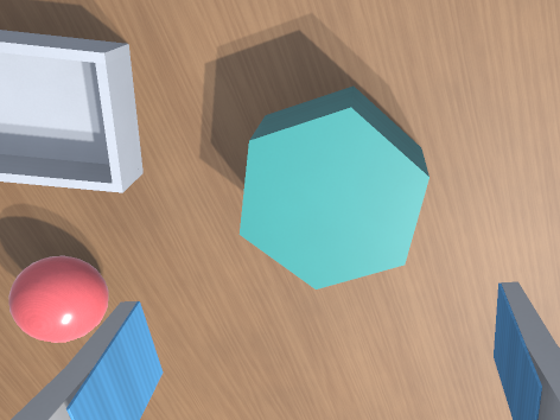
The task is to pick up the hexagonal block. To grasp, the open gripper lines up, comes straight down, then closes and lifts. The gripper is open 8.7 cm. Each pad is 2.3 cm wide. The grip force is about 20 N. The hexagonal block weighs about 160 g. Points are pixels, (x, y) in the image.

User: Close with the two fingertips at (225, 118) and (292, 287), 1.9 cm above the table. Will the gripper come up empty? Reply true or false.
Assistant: true
